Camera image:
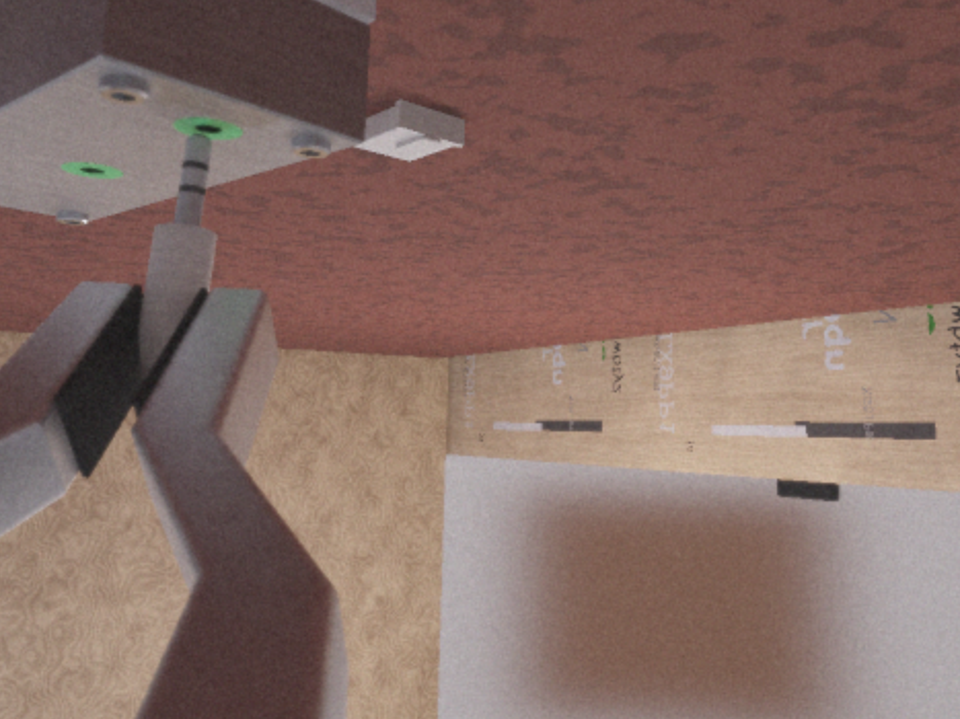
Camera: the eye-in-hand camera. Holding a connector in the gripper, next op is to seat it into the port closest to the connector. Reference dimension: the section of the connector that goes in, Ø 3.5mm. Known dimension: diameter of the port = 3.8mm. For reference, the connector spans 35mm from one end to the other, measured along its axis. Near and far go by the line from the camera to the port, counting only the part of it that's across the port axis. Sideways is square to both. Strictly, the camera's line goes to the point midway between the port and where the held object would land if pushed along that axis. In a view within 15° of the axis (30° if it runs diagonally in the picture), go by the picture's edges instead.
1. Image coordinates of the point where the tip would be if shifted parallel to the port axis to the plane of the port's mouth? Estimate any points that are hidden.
(200, 131)
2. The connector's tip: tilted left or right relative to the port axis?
Right
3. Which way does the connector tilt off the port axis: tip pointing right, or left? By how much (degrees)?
3° right
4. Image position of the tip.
(200, 136)
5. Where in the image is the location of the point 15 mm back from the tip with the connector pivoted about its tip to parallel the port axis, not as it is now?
(191, 239)
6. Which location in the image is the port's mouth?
(208, 128)
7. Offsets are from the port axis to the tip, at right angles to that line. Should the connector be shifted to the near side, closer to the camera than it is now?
Yes
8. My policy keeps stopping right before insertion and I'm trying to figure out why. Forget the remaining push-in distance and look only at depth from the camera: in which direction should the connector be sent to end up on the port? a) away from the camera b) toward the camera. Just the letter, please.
b
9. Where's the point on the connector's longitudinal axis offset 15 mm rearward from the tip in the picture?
(185, 238)
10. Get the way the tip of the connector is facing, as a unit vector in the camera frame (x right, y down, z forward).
[0.05, -0.97, 0.24]
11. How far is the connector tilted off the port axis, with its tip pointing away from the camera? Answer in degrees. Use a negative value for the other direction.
2
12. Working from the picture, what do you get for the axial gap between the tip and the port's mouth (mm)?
1
